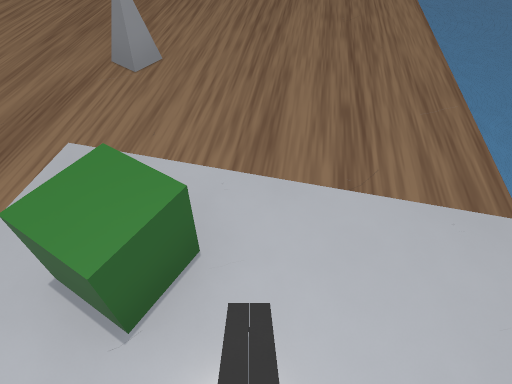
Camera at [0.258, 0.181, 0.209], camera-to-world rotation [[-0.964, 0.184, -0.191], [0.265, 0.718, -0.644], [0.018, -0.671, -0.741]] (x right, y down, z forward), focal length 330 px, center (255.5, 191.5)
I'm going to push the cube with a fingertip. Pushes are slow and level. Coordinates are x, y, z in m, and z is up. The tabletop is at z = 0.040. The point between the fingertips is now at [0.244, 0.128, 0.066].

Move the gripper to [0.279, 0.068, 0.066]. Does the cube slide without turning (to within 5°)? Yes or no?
No
